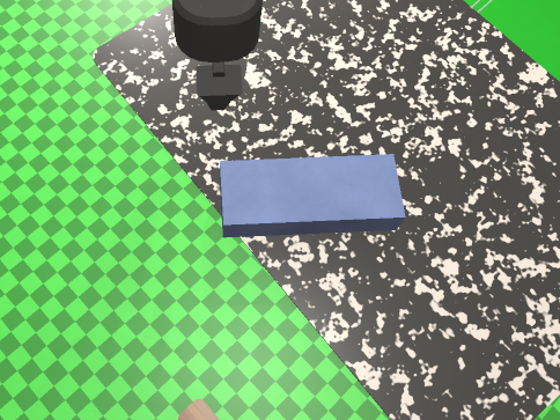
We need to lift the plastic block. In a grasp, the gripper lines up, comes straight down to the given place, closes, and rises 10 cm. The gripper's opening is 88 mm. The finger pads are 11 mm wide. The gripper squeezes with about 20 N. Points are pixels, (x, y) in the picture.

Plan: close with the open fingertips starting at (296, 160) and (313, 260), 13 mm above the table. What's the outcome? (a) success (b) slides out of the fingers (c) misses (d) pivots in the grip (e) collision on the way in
a
